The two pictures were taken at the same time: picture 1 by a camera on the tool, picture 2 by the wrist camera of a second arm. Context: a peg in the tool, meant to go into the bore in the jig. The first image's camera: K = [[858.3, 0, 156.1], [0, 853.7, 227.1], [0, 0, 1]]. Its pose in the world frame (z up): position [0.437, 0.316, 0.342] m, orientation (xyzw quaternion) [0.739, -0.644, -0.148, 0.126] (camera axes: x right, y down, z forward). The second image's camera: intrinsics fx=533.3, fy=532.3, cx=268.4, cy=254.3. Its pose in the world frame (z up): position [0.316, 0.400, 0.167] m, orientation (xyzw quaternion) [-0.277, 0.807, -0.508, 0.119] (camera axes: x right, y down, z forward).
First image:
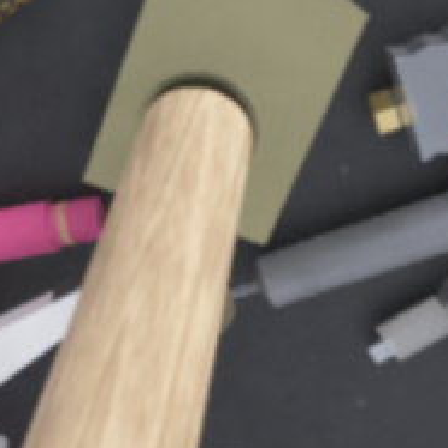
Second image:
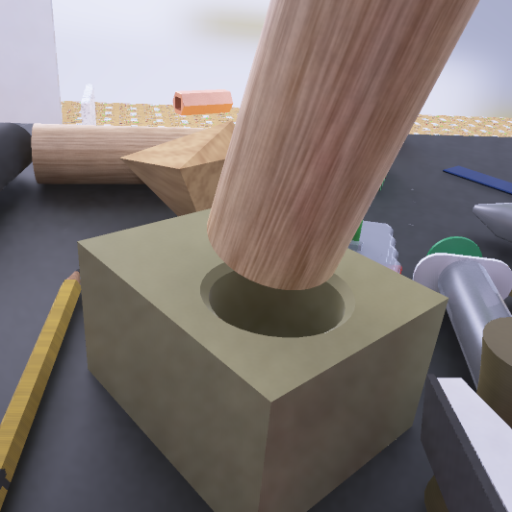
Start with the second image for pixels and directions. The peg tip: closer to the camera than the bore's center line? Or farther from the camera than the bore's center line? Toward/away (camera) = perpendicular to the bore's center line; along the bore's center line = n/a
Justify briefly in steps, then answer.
The second image: tip at (274, 239), bore at (278, 291)
The first image: tip at (196, 136), bore at (195, 132)
Let g be the gap along the axis, d the offset away from the second image's camera, and s the offset to the right in the second image
s ≈ -2.1 mm
In the second image it looks 11.3 mm out along the axis: 0.86 g + 0.51 d + 0.01 s = 11.3
In the first image it looks 0.2 mm across the axis (right is positive): 0.9 d + 0.44 s = 0.2
Solving: g = 12.4 mm, d = 1.2 mm
Answer: farther

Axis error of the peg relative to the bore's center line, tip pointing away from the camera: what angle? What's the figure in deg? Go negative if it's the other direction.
14

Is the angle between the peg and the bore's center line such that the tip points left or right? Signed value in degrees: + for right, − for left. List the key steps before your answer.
Tip at (274, 239)
30 mm back along its center line: (322, 120)
If it were straight, that would be at (288, 100)
The difference has a component of 34.7 px right
At about 5.3 px/mm, that's 34.7 / 5.3 = 6.5 mm
Its tail end leans asin(6.5 / 30) = 13° that way, so its tip points left
Answer: -13
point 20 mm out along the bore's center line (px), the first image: (194, 153)
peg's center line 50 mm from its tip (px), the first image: (163, 256)
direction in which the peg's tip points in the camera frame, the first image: [0.18, -0.63, 0.76]
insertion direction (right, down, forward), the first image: [0.06, -0.38, 0.92]
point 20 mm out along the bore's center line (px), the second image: (287, 210)
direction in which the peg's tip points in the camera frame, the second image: [-0.29, 0.71, 0.65]
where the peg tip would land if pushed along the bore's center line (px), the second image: (269, 287)
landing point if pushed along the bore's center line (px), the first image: (197, 124)
